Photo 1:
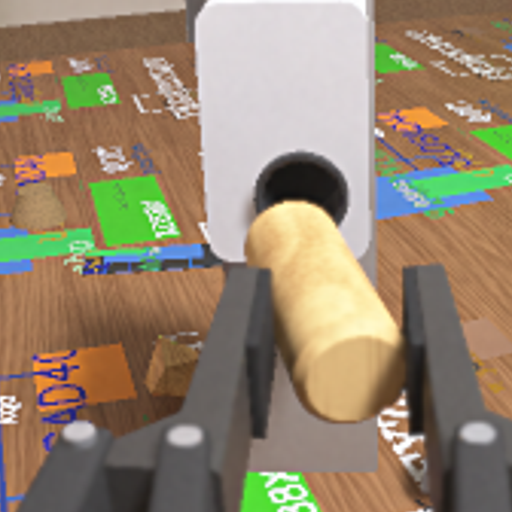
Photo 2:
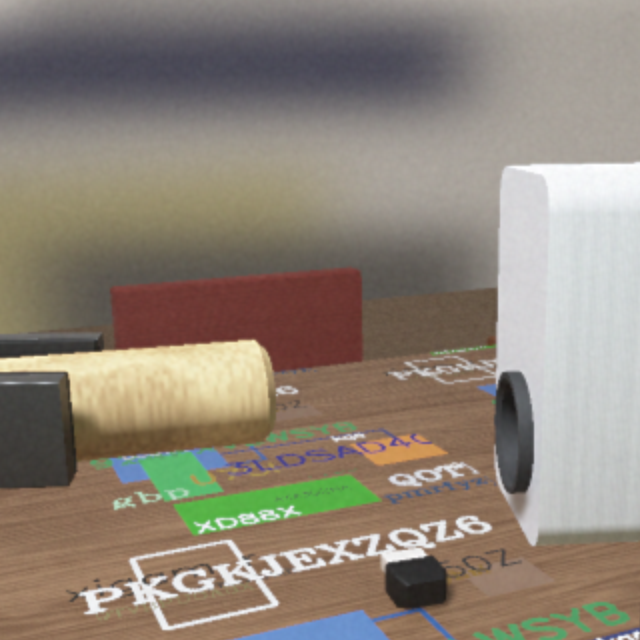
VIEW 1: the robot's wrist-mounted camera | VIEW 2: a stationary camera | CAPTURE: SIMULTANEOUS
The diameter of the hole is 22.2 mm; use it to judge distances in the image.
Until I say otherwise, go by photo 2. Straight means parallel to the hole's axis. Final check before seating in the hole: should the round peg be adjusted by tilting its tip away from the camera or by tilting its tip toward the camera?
It should be adjusted by tilting its tip 14° toward the camera.

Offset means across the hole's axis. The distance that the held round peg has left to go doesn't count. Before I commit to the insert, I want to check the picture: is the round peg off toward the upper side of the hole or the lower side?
It's off toward the upper side in the picture.

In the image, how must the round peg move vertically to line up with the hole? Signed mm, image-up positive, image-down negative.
-11 mm

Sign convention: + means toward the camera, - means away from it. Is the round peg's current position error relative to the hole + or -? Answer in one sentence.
The error is +.

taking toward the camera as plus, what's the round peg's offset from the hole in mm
+4 mm

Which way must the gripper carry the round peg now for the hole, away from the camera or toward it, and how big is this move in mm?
Away from the camera, 4 mm.

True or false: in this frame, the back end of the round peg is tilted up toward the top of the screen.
False

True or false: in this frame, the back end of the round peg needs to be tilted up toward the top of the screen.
True
